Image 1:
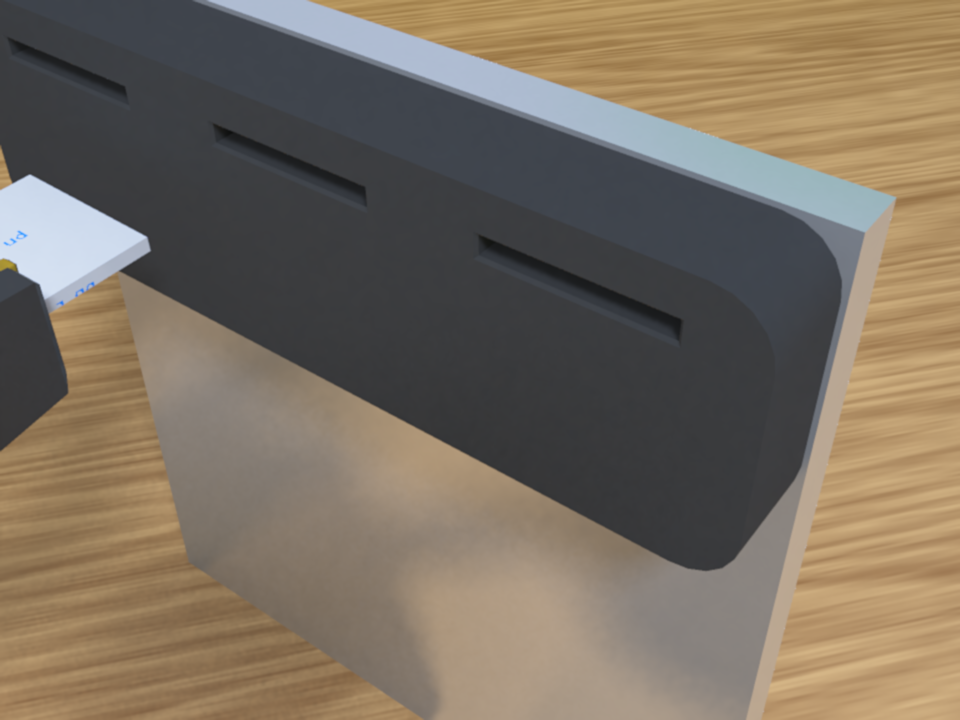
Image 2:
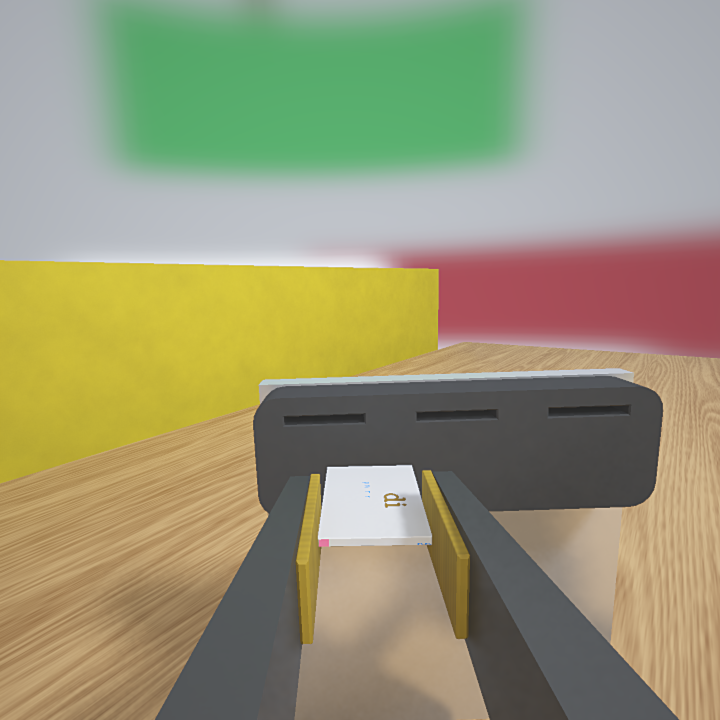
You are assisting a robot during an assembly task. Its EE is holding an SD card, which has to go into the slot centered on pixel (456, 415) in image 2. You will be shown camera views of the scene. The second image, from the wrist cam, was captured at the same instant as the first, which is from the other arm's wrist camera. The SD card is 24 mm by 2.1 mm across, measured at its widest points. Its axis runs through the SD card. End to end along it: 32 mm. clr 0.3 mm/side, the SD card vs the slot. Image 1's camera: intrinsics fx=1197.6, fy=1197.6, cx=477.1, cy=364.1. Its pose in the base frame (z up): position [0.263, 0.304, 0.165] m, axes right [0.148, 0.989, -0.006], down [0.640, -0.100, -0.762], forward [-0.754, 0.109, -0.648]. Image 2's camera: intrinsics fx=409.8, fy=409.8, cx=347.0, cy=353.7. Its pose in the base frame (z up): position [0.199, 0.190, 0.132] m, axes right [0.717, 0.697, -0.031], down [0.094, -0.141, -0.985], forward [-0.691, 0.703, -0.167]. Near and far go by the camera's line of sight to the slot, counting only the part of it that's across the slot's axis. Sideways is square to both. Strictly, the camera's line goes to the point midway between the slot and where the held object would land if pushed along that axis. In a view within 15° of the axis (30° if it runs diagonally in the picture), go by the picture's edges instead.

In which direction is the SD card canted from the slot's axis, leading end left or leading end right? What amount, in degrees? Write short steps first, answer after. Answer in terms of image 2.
Leading end at (369, 469)
30 mm back along its center line: (374, 535)
If it were straight, that would be at (378, 531)
The difference has a component of 5.1 px left
At about 4.61 px/mm, that's 5.1 / 4.61 = 1.1 mm
Its rear end leans asin(1.1 / 30) = 2° that way, so its leading end points right
Answer: Right, 2°
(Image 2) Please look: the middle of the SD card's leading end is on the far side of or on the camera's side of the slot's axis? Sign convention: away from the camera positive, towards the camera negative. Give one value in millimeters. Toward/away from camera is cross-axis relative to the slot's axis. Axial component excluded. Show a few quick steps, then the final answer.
Image 2: leading end at (369, 469), slot at (456, 415)
Image 1: leading end at (89, 210), slot at (284, 165)
Let g be the gap along the axis, d the offset away from image 2's camera, and s the offset to the right in image 2
s ≈ -30.0 mm
In image 2 it looks -3.6 mm out along the axis: 0.4 g + 0.88 d + 0.26 s = -3.6
In image 1 it looks 24.7 mm out along the axis: 0.81 g + 0.16 d - 0.56 s = 24.7
Solving: g = 9.7 mm, d = 0.4 mm
Answer: 0.4
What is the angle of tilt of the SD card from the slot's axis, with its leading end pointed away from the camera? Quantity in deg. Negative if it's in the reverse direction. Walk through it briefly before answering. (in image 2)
Leading end at (369, 469)
30 mm back along its center line: (374, 535)
If it were straight, that would be at (378, 531)
The difference has a component of 2.8 px away from the camera
At about 4.29 px/mm, that's 2.8 / 4.29 = 0.7 mm
Its rear end leans asin(0.7 / 30) = 1° that way, so its leading end points towards the camera
Answer: -1
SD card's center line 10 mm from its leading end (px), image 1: (24, 247)
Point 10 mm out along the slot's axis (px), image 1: (222, 202)
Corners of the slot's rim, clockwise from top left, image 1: (210, 124), (363, 188), (364, 209), (213, 143)
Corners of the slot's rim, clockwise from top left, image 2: (416, 412), (497, 410), (496, 418), (416, 421)
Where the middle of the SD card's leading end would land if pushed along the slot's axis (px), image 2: (367, 455)
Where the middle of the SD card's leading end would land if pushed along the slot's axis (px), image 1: (146, 179)
